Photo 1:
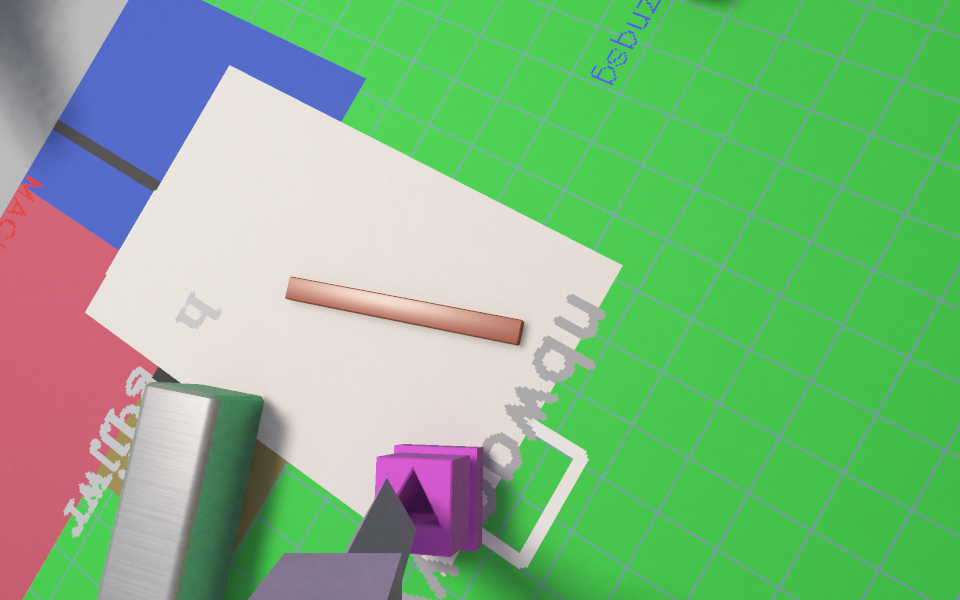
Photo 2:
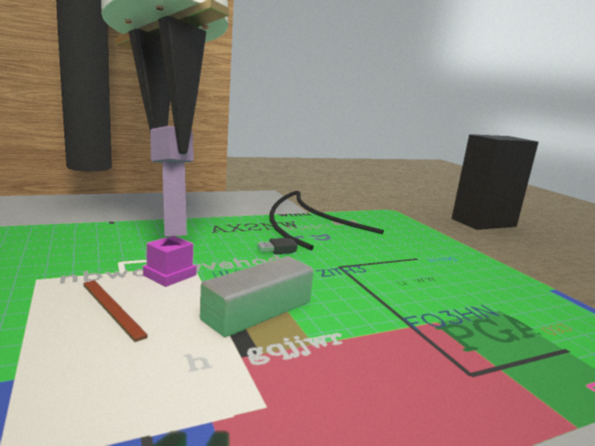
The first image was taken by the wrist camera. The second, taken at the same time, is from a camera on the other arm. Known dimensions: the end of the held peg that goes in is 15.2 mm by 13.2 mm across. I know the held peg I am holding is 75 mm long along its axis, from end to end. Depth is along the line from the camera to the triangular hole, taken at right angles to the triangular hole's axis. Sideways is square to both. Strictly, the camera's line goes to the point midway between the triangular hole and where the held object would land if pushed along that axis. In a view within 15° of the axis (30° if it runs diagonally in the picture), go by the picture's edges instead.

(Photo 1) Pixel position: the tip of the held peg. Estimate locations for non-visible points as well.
[386, 511]
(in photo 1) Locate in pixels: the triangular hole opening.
[411, 505]
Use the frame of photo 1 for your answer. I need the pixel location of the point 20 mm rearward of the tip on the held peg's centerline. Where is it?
[374, 540]
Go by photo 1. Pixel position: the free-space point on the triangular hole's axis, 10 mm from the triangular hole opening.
[397, 511]
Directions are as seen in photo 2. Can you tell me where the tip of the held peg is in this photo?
[174, 235]
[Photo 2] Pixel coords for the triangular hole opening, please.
[170, 243]
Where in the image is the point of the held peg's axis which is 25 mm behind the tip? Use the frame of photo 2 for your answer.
[173, 200]
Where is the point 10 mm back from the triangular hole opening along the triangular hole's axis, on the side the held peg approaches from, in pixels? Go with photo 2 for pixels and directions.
[170, 230]
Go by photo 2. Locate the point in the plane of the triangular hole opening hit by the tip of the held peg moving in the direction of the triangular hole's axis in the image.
[174, 244]
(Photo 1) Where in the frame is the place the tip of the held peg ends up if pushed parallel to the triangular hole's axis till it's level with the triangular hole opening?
[397, 507]
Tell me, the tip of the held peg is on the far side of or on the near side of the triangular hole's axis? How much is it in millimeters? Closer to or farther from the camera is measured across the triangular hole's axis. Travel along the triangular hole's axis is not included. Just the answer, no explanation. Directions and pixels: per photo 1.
4.1 mm to the far side
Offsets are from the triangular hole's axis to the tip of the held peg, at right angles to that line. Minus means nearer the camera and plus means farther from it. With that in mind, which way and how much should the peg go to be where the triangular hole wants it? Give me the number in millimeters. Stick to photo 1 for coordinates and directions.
-4.1 mm
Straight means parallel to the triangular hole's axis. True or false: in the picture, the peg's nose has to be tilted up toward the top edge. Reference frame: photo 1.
False
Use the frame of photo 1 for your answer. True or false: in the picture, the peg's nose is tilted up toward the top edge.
True
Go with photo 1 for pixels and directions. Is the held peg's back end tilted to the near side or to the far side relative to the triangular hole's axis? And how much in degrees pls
10 deg to the near side
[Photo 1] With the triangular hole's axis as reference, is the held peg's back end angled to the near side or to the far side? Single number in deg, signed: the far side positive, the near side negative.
-10
